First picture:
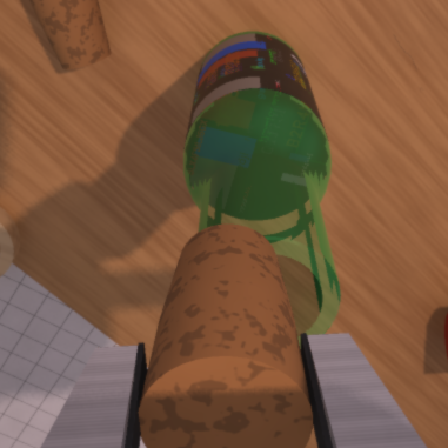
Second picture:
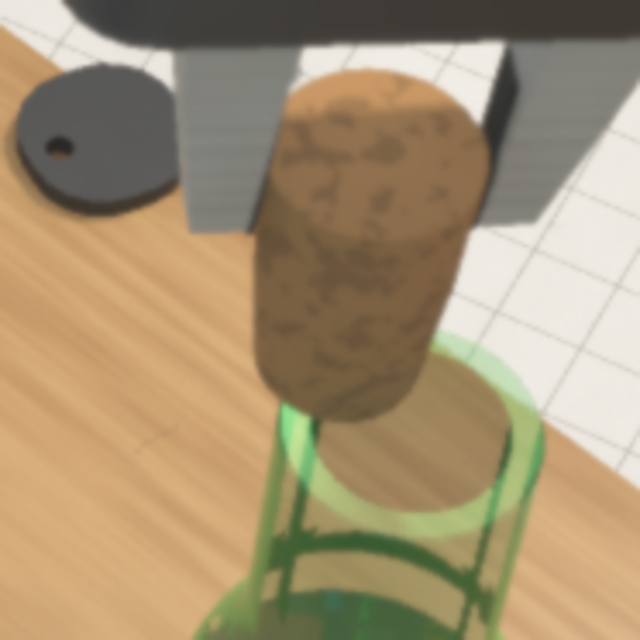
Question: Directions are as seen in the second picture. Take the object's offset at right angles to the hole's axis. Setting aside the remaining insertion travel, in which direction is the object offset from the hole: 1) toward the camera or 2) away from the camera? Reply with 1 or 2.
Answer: 2
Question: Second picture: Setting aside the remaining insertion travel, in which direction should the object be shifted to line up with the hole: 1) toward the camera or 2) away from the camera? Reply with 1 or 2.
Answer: 1
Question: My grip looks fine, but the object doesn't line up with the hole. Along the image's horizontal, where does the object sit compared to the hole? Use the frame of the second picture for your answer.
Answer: To the left of it.
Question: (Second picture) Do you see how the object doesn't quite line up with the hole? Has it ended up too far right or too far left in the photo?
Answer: It's ended up too far left.
